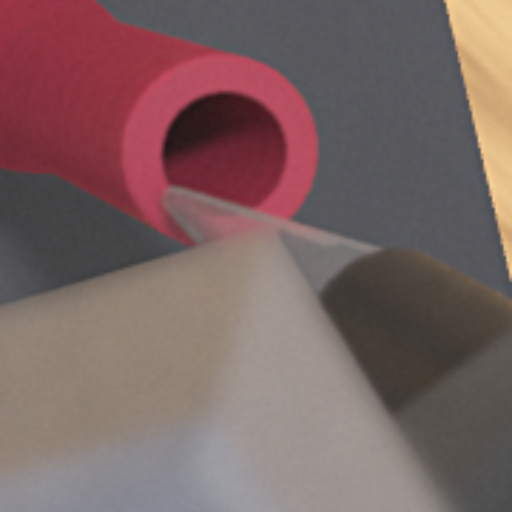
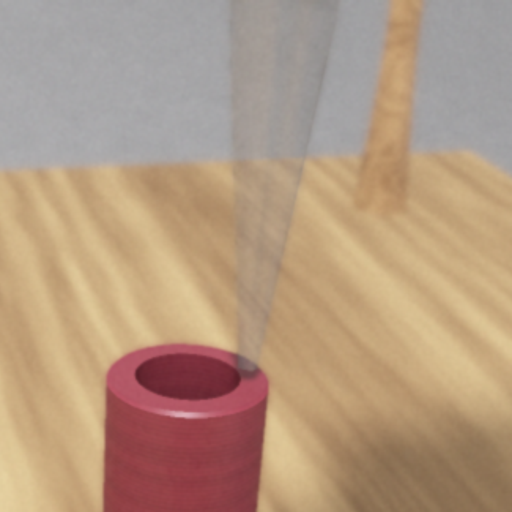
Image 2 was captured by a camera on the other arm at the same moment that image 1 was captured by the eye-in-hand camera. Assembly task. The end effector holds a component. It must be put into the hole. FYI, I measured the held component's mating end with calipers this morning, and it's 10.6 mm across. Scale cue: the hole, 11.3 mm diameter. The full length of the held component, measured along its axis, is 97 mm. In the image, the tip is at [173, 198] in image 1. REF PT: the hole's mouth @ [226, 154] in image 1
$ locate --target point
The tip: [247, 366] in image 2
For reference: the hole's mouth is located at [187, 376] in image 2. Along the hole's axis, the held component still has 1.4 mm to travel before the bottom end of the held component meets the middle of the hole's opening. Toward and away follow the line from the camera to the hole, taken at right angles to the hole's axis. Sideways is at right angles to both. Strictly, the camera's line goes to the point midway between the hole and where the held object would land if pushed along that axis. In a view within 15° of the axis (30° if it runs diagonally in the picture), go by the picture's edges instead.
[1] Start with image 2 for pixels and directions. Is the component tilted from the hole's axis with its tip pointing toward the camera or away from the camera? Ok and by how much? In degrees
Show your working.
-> Tip at [247, 366]
30 mm back along its center line: [277, 71]
If it were straight, that would be at [272, 75]
The difference has a component of 4.9 px away from the camera
At about 2.45 px/mm, that's 4.9 / 2.45 = 2.0 mm
Its rear end leans asin(2.0 / 30) = 4° that way, so its tip points toward the camera
So: 4° toward
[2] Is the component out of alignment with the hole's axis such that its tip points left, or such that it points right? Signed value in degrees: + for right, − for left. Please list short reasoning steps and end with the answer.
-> Tip at [247, 366]
30 mm back along its center line: [277, 71]
If it were straight, that would be at [272, 75]
The difference has a component of 4.5 px right
At about 10.66 px/mm, that's 4.5 / 10.66 = 0.4 mm
Its rear end leans asin(0.4 / 30) = 1° that way, so its tip points left
So: -1
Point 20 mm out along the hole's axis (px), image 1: [324, 194]
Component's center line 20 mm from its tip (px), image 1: [273, 261]
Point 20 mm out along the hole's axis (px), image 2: [199, 191]
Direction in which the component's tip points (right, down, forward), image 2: [-0.05, 0.89, 0.45]
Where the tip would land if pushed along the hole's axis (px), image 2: [246, 378]
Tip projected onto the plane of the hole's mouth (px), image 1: [167, 195]
